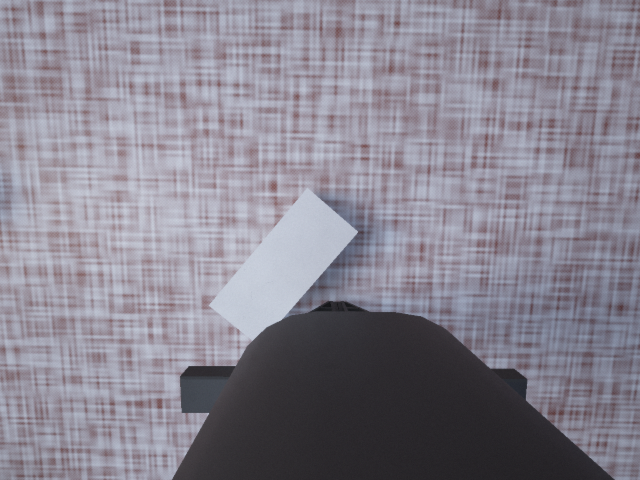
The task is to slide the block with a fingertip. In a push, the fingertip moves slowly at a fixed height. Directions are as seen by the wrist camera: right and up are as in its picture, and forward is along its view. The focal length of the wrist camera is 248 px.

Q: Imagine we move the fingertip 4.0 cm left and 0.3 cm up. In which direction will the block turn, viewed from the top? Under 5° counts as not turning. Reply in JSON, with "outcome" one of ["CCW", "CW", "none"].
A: {"outcome": "CW"}
